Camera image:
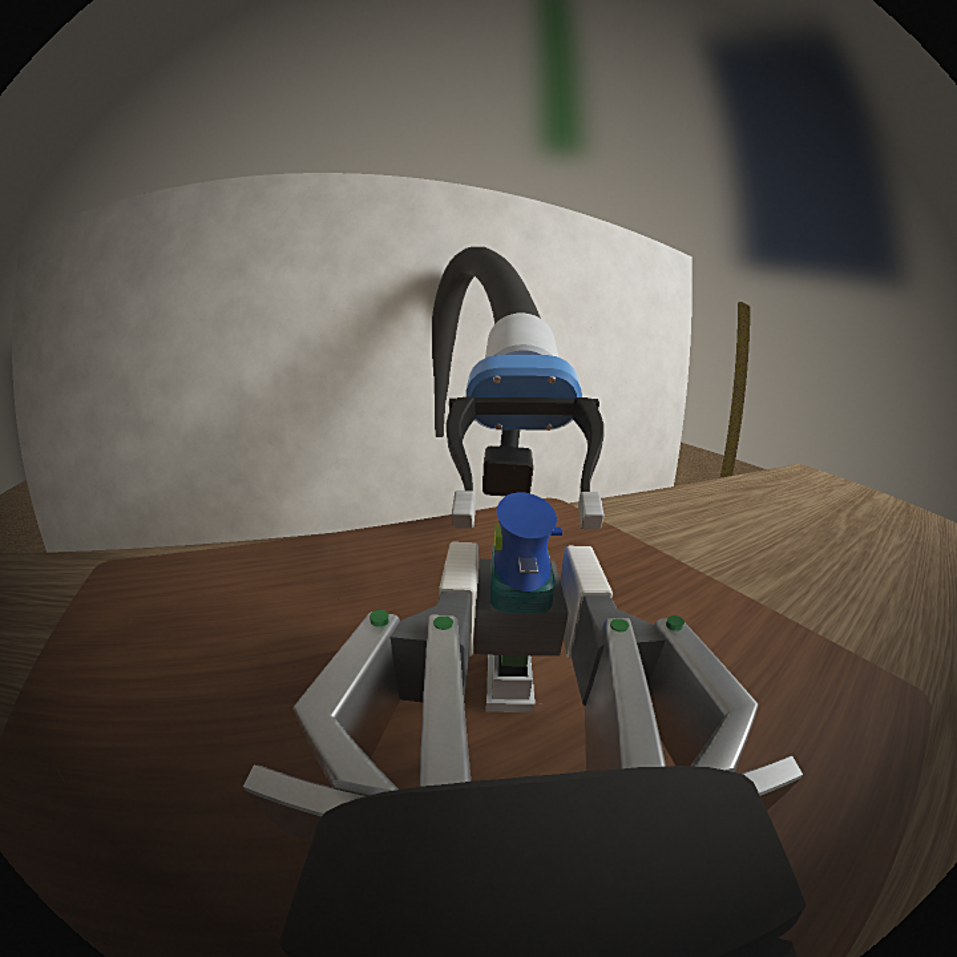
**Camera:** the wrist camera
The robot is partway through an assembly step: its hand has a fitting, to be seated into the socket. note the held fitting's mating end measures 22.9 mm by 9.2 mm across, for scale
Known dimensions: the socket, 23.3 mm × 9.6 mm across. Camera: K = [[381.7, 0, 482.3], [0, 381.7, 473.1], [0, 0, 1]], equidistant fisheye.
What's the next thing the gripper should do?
It's lined up and straight, so guide it straight in.

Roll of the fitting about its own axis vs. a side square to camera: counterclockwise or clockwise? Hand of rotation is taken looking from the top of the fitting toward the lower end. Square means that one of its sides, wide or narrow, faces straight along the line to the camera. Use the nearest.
counterclockwise
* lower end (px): (513, 646)
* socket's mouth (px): (512, 654)
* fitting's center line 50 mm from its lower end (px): (524, 528)
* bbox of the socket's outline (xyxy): [499, 634, 526, 675]
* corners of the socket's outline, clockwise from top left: (499, 634), (523, 635), (526, 675), (499, 675)
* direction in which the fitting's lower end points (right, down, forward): [-0.04, 0.96, 0.29]
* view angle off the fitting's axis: 48°
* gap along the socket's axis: 4 mm
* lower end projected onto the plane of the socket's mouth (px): (512, 653)
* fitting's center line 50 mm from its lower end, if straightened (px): (524, 528)
